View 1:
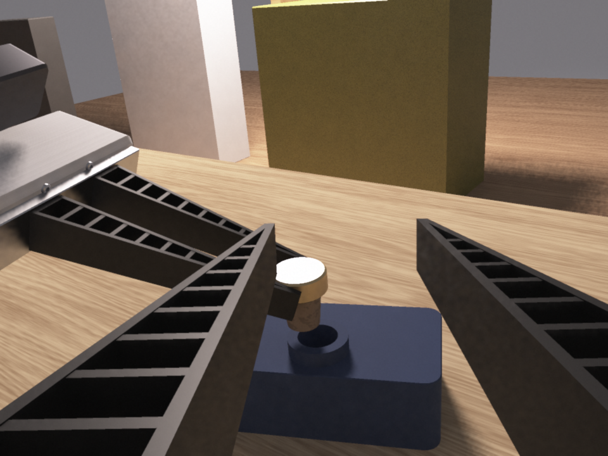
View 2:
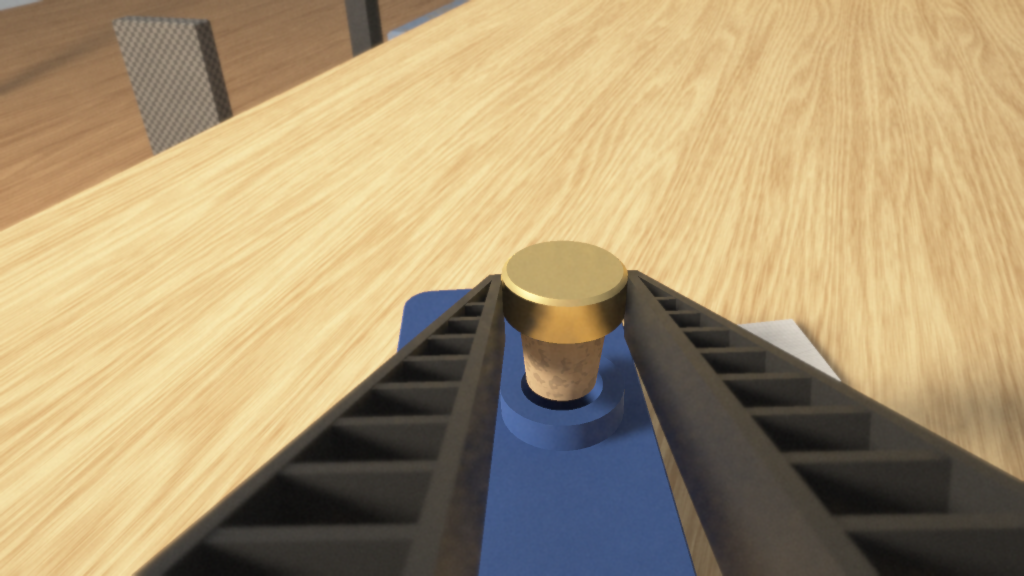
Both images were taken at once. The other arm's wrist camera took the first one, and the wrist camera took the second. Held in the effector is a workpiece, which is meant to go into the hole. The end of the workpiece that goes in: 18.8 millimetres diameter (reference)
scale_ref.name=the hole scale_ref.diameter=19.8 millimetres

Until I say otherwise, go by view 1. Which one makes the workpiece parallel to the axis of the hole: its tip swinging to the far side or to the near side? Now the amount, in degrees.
1.8 degrees to the near side

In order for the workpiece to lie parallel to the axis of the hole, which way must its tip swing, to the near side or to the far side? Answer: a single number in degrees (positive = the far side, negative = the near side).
-1.8

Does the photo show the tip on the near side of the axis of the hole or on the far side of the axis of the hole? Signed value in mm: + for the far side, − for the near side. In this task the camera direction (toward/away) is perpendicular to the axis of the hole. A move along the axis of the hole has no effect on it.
+2.3

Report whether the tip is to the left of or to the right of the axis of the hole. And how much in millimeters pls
6.1 mm left

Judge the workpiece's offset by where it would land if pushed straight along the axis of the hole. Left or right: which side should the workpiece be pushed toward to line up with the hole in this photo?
right
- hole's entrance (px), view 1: [317, 335]
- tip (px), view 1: [303, 322]
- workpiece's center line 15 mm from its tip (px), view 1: [301, 295]
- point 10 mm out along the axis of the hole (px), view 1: [316, 318]
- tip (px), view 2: [561, 377]
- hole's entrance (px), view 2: [561, 383]
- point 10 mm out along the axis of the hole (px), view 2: [561, 349]
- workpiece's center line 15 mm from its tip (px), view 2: [562, 323]
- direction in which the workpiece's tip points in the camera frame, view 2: [0.01, 0.85, 0.52]
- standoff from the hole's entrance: 6.9 mm
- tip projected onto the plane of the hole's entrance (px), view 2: [561, 401]
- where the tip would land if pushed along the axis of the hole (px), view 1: [304, 334]

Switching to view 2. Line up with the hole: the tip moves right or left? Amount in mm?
0.1 mm right
